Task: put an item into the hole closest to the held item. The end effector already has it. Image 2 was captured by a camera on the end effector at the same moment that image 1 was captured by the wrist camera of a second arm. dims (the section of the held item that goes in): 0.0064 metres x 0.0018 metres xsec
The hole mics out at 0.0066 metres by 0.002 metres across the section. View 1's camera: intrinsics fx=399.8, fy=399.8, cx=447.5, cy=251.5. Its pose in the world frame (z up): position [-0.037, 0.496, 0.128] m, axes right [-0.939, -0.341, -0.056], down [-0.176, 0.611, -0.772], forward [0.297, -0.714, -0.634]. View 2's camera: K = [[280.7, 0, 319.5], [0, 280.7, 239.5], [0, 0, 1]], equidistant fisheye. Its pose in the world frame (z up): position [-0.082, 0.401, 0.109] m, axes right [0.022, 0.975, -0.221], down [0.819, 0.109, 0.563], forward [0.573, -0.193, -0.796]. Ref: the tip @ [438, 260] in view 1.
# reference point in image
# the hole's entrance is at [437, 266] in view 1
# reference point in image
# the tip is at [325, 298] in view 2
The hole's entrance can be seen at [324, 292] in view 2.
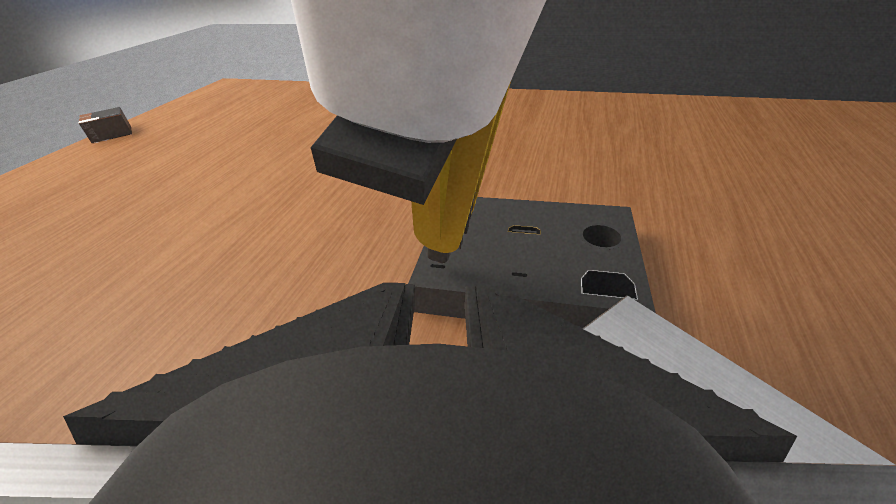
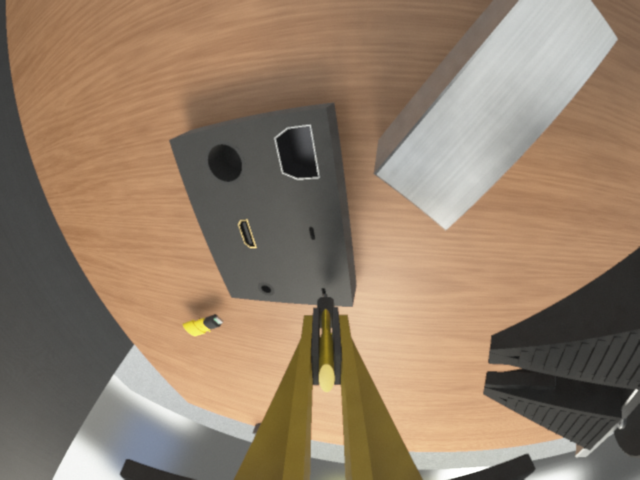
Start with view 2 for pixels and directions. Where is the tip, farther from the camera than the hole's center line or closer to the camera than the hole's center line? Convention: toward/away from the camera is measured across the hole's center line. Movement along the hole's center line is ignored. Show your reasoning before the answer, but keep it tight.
View 2: tip at [325, 298], hole at [324, 292]
View 1: tip at [438, 260], hole at [437, 266]
Let g be the gap along the axis, d the offset away from view 2's camera, and s the offset to the right in view 2
s ≈ 1.5 mm
In view 2 it looks 2.7 mm out along the axis: 0.73 g + 0.68 d - 0.01 s = 2.7
In view 1 it looks 0.3 mm across the axis (right is positive): -0.8 d - 0.59 s = 0.3
Solving: g = 5.1 mm, d = -1.5 mm
Answer: Closer
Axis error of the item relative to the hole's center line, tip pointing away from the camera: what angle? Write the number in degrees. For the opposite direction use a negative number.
+15
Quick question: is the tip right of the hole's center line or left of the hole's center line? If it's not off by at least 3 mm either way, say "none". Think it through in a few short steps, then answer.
Tip at [325, 298], hole at [324, 292]
Gap along the axis ≈ 5.1 mm
Pushed straight in, it lands at [327, 291]
Its miss has a component of 3.2 px right
Scale that way ≈ 2.06 px/mm
Offset = 3.2 / 2.06 = 1.6 mm
Answer: none
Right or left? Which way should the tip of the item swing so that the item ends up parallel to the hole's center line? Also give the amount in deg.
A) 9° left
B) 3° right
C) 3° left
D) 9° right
D
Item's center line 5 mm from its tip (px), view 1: [438, 253]
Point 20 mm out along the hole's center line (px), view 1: [434, 228]
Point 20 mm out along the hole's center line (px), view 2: [314, 324]
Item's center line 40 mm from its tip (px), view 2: [326, 361]
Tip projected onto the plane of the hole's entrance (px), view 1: [438, 269]
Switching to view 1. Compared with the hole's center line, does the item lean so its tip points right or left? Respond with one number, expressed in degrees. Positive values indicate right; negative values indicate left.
-6
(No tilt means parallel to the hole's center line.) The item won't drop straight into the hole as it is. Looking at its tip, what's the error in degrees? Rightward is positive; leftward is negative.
-6°
